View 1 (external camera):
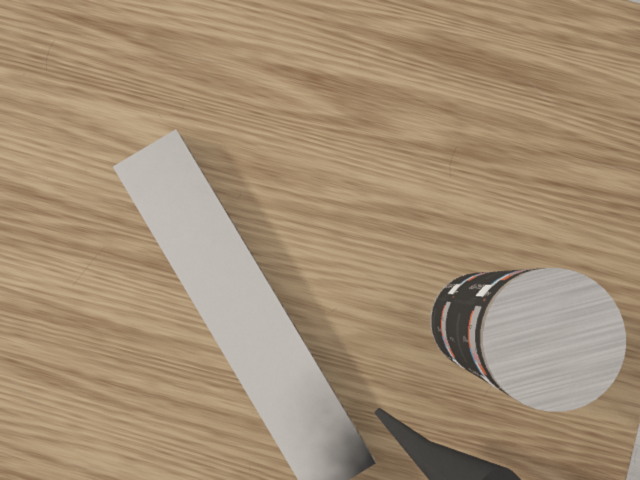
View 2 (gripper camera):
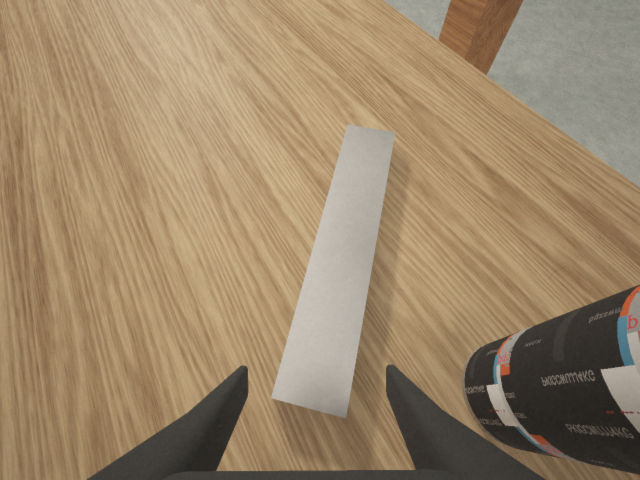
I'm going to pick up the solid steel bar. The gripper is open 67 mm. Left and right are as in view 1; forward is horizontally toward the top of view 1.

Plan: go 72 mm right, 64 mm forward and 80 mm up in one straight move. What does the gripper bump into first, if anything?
The can
